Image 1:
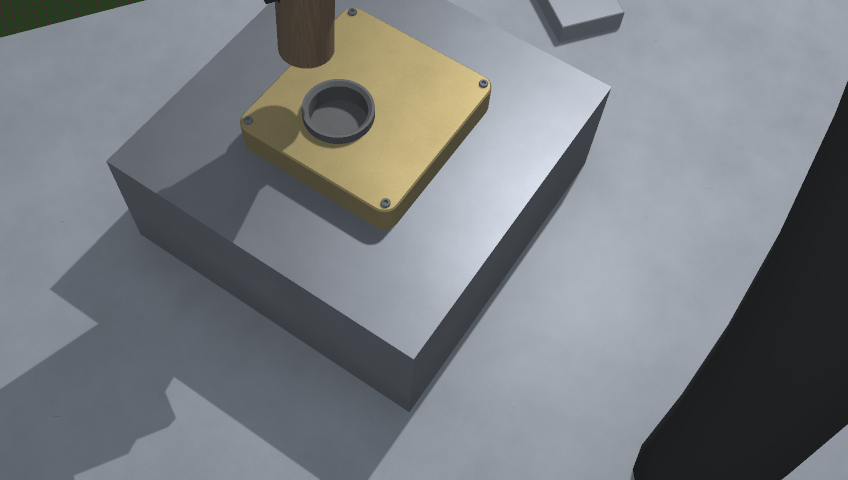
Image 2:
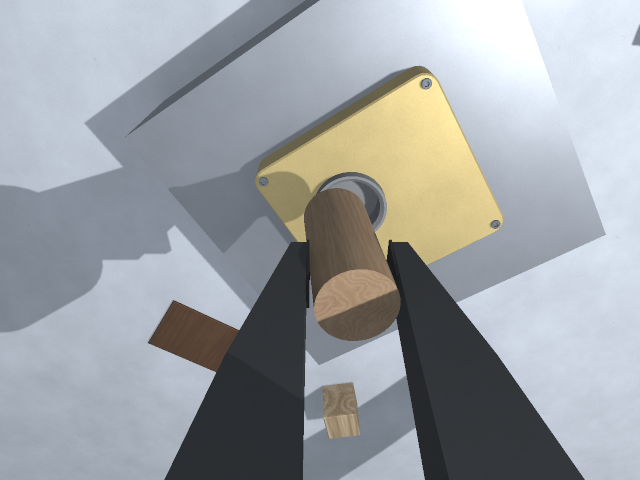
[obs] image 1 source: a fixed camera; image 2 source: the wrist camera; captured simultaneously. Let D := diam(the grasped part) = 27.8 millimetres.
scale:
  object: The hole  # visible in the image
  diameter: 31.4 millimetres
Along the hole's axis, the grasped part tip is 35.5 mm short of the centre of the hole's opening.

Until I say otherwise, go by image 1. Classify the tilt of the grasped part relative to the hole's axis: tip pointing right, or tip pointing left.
left
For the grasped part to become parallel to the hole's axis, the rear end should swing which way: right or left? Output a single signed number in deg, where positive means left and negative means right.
+3
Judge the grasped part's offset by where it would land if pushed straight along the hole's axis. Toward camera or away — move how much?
10.9 mm toward the camera.
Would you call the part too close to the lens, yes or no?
No
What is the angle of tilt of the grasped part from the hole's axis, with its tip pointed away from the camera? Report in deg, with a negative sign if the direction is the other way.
-4
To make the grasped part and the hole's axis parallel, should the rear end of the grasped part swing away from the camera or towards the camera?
towards
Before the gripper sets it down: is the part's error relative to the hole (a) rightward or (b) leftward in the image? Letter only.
b
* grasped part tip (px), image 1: (306, 47)
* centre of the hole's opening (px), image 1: (338, 107)
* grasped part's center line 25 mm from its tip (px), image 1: (305, 9)
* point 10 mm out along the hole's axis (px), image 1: (337, 95)
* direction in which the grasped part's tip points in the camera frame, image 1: [-0.08, 0.55, 0.83]
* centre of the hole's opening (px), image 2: (350, 210)
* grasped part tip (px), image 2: (335, 217)
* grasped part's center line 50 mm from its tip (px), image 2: (350, 276)
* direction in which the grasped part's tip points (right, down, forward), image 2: [-0.07, -0.47, 0.88]
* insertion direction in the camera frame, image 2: [0.00, -0.51, 0.86]
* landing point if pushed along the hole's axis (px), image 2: (332, 184)
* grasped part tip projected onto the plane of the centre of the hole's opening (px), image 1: (311, 92)
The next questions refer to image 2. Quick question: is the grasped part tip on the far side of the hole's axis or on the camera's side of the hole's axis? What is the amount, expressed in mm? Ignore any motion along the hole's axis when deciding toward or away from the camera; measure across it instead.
camera's side, 15.5 mm
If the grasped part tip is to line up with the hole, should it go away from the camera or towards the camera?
away
